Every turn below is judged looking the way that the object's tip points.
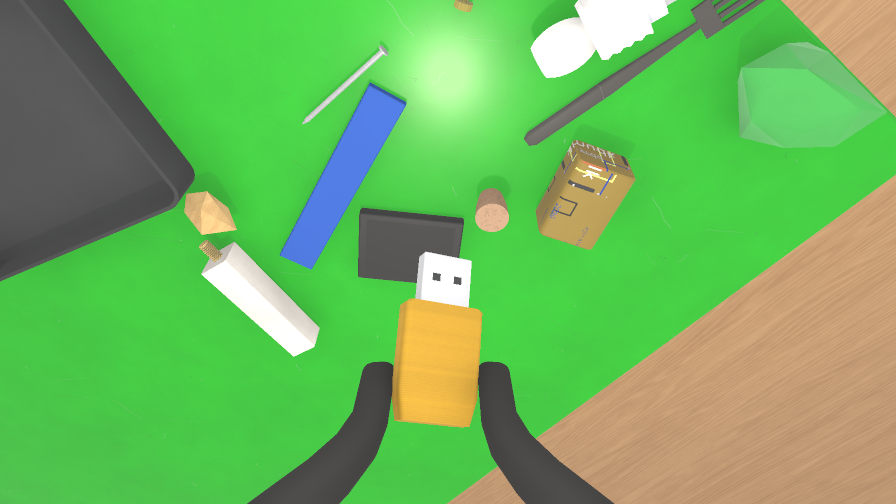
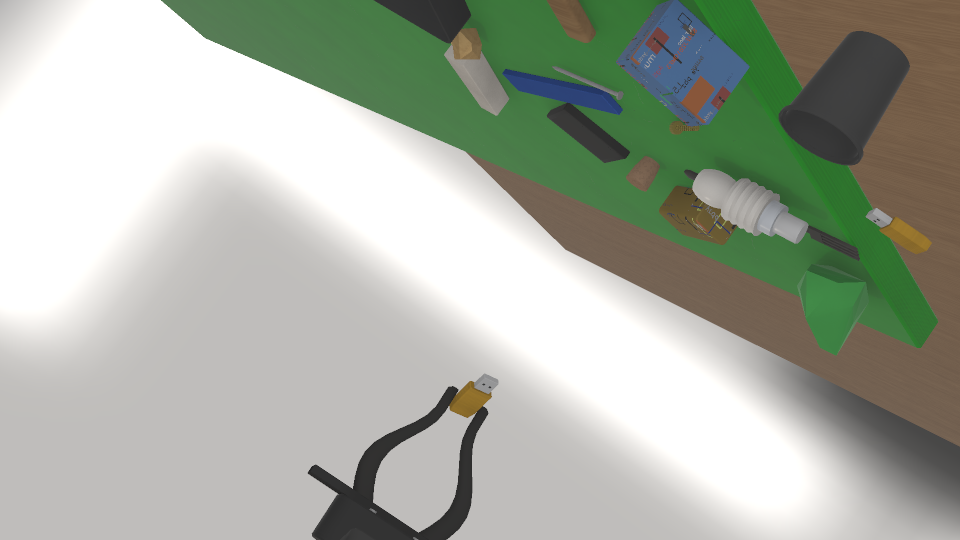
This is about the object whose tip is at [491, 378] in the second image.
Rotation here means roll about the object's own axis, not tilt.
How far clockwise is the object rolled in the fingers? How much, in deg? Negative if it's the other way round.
21.5
